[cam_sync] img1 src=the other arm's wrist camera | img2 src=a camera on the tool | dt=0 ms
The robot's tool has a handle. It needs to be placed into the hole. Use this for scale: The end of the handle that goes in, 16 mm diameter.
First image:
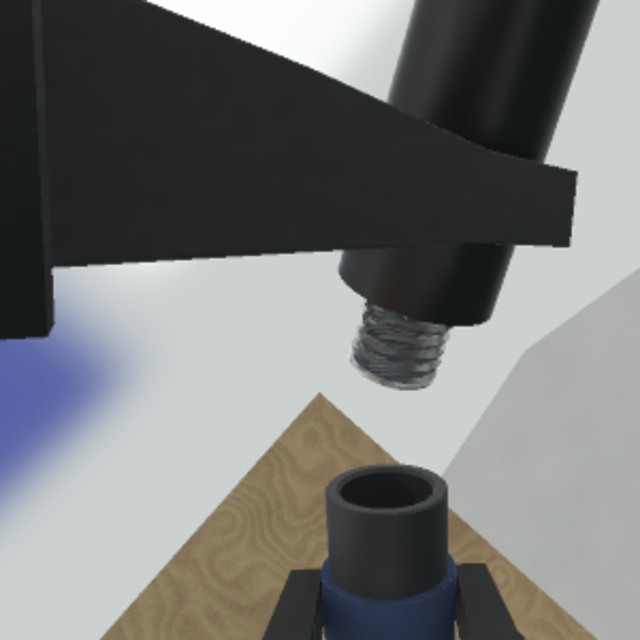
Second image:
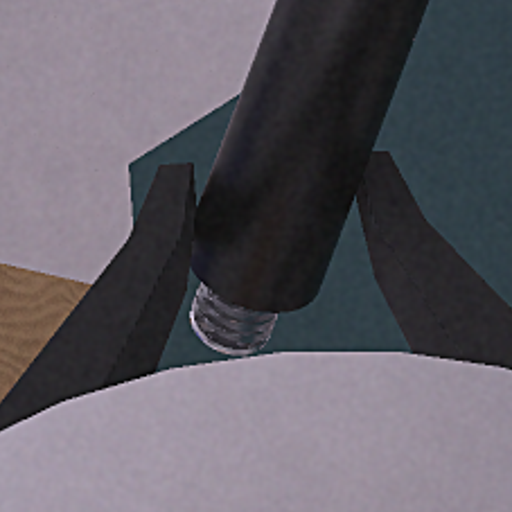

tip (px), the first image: [391, 368]
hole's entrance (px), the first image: [386, 486]
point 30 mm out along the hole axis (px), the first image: [382, 323]
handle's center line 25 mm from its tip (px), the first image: [433, 232]
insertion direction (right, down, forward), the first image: [0.02, 0.95, 0.30]
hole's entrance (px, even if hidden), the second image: [235, 416]
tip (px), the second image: [228, 324]
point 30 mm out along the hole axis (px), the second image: [226, 299]
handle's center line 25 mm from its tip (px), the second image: [270, 216]
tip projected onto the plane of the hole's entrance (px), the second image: [235, 408]
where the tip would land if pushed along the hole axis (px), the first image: [393, 483]

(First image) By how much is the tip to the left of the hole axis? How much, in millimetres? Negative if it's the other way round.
-1.3

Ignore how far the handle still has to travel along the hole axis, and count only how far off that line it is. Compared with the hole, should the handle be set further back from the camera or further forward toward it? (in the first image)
Further forward

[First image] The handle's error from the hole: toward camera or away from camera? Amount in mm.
Away from camera, 1.3 mm.

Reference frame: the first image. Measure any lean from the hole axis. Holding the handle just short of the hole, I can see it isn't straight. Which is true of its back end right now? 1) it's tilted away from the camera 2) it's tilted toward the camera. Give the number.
2

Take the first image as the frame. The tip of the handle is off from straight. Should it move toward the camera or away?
toward

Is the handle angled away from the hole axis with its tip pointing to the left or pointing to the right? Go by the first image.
left

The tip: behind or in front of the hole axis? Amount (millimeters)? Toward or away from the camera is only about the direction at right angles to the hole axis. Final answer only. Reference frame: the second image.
behind, 1.9 mm

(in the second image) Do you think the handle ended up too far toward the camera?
No
